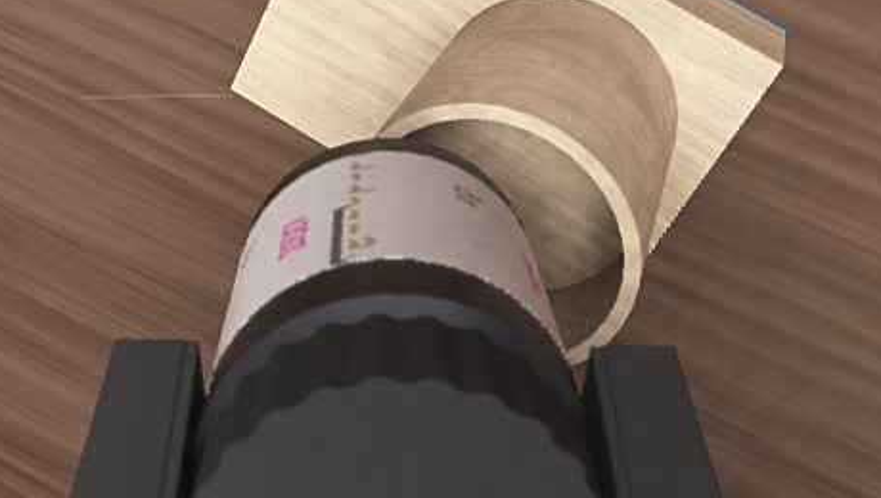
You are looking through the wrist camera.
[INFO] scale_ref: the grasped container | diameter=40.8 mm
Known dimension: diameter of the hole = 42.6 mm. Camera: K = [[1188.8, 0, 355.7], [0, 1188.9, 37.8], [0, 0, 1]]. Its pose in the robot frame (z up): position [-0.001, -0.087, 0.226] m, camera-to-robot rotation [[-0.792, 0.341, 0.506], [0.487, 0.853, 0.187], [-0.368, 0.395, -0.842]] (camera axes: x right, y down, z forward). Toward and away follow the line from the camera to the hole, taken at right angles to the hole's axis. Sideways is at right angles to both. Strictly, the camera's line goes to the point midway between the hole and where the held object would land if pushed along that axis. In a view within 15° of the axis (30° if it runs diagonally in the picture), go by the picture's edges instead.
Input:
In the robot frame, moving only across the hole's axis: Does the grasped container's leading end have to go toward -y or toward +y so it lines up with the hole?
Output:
+y

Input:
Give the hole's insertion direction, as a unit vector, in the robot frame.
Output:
[0.06, 0.05, -1.00]

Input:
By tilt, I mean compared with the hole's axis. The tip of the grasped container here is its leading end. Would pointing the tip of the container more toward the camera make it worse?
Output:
No

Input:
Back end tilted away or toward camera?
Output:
toward

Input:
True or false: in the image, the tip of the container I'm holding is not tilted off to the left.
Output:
False

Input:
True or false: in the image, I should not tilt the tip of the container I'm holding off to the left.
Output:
True

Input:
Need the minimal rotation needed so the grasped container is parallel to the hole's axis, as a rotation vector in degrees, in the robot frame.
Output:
[3, 20, 1]
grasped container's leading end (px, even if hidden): [386, 270]
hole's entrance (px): [484, 245]
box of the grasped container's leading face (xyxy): [257, 147, 515, 387]
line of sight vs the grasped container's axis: 24.2 degrees
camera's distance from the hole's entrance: 18.7 cm
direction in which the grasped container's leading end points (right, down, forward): [0.01, -0.23, 0.97]
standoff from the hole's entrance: 18 mm
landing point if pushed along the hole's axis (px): [423, 211]
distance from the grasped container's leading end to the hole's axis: 11 mm
